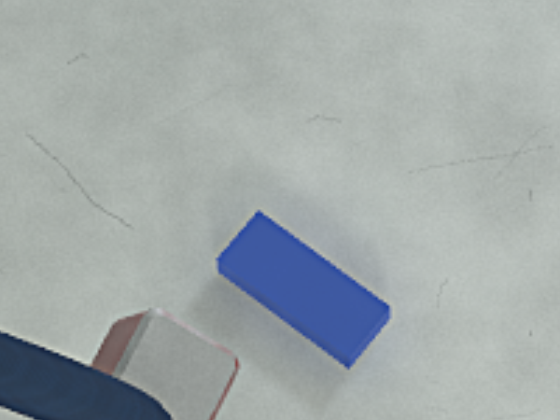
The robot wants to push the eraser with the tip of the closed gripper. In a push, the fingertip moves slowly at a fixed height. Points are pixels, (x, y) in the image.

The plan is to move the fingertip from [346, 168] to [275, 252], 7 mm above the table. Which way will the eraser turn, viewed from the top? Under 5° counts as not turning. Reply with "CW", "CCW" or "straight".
CCW
